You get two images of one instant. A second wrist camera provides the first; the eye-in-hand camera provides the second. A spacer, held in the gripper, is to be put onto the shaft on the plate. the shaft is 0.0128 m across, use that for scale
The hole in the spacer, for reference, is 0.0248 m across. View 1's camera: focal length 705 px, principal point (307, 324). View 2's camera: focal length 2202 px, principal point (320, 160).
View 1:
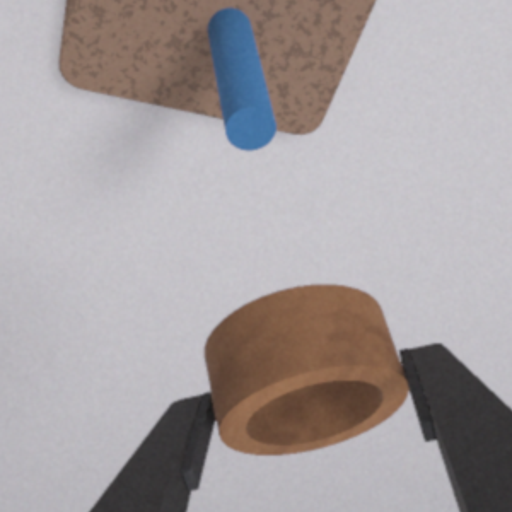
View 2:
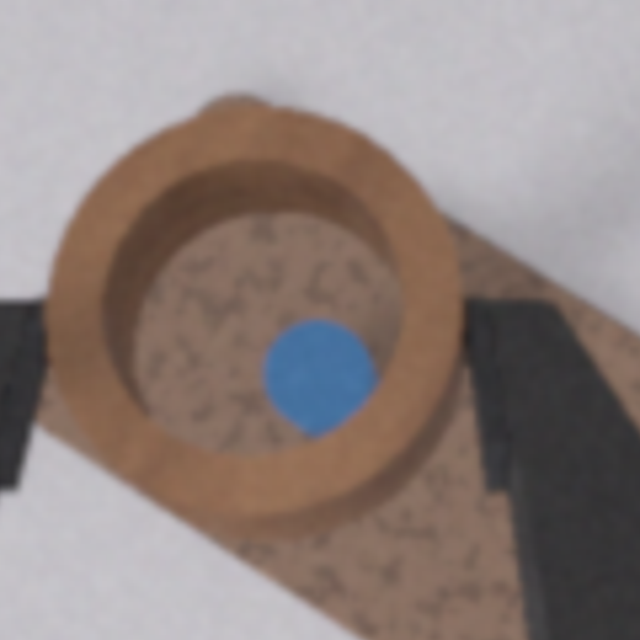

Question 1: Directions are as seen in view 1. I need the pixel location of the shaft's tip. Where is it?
(251, 129)
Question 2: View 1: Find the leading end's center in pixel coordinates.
(294, 337)
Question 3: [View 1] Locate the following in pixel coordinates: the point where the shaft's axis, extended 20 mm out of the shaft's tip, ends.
(262, 181)
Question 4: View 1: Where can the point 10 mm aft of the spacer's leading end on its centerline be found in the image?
(307, 384)
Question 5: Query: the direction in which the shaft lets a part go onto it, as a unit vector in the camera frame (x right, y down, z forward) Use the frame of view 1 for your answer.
[-0.18, -0.77, 0.61]
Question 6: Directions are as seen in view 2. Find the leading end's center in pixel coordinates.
(273, 347)
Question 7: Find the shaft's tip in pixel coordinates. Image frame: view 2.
(317, 374)
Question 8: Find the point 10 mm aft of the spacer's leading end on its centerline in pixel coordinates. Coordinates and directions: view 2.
(260, 321)
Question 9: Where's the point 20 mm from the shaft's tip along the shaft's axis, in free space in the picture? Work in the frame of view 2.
(306, 361)
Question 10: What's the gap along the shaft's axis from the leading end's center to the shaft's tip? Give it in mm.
67.6 mm
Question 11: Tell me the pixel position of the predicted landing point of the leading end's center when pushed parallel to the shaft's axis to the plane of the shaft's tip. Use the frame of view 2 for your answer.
(317, 393)
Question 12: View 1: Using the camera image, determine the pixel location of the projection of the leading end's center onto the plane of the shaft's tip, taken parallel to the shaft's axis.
(248, 122)
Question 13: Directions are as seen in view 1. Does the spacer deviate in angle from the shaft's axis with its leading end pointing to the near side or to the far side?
Near side
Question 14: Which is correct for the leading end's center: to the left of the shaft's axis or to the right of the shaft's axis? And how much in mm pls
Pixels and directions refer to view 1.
0.2 mm left
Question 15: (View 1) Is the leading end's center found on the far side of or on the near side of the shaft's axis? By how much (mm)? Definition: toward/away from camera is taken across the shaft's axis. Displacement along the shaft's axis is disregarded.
2.2 mm to the near side
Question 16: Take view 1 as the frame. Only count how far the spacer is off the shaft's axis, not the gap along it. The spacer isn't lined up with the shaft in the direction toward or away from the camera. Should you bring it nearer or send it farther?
Farther
